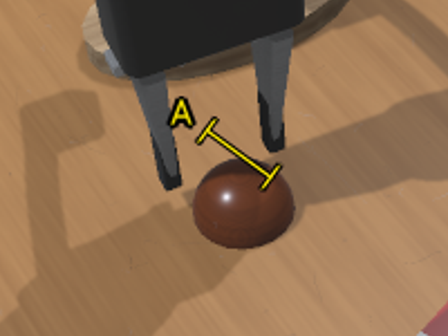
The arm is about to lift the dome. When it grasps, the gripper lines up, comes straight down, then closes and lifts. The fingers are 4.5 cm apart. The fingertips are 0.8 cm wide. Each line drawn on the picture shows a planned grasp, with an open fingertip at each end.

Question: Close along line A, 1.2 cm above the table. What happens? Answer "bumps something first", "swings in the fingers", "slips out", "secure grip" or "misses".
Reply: bumps something first
